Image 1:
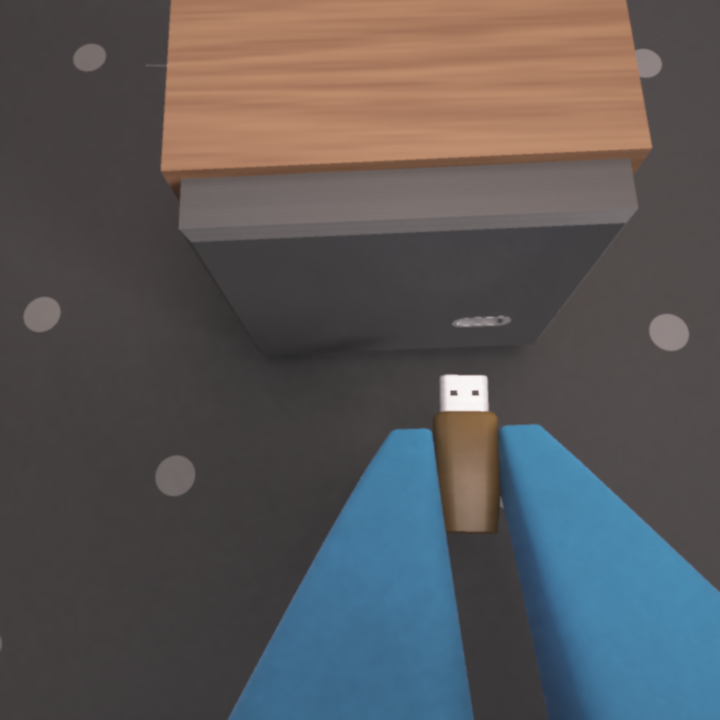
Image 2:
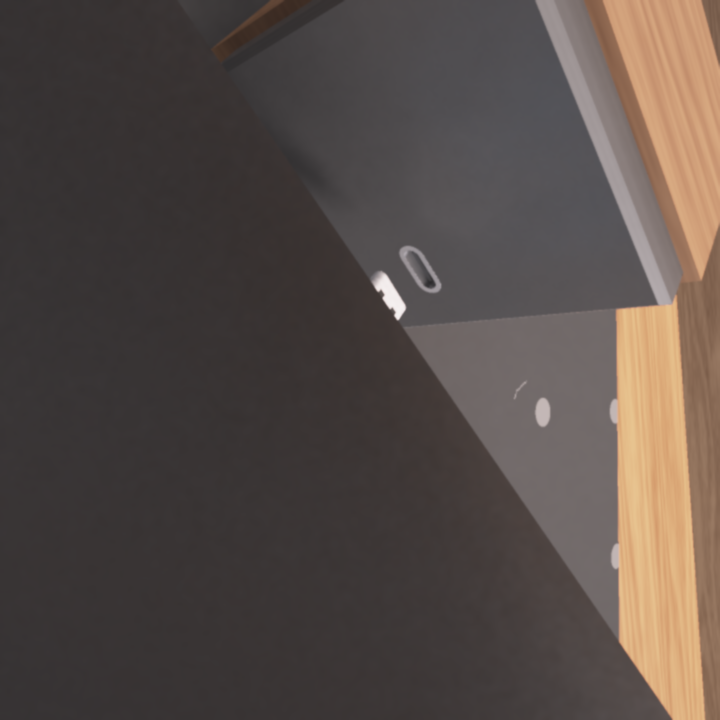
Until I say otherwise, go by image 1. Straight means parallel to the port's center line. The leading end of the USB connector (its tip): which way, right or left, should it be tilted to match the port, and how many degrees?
Left, 2.4°
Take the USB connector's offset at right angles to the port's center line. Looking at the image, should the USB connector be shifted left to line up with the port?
No
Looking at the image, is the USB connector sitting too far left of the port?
Yes
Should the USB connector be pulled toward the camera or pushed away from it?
pushed
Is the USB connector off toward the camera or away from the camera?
toward the camera
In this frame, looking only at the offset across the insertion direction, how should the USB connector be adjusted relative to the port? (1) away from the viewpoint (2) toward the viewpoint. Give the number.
1
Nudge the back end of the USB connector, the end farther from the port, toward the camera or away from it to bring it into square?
Away from it
